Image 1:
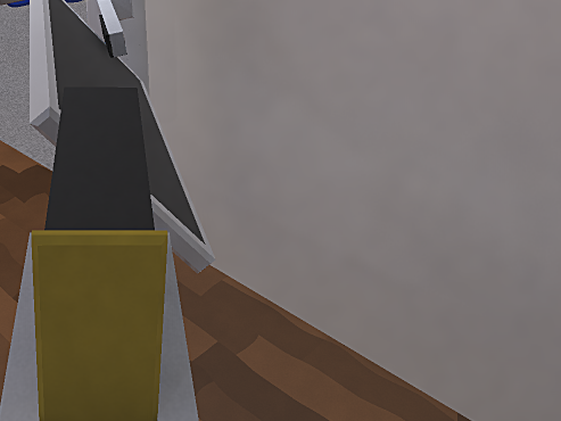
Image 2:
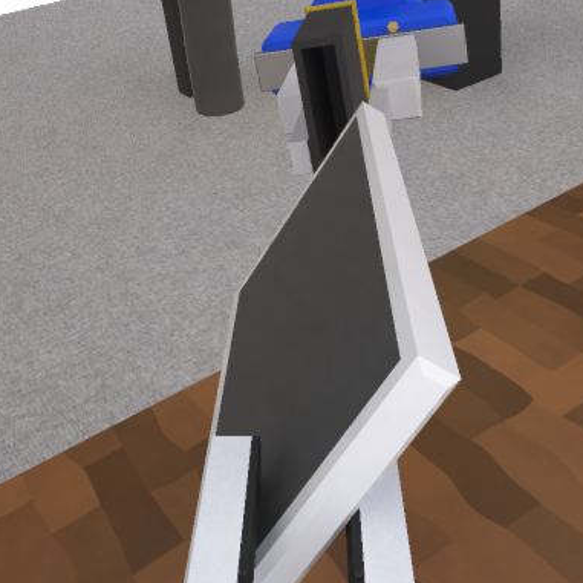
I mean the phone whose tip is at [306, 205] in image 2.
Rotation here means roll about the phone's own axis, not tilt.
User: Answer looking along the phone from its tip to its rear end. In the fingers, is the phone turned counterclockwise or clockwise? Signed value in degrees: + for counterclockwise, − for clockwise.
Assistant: +31

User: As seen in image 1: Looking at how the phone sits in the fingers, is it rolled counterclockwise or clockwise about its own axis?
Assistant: Counterclockwise
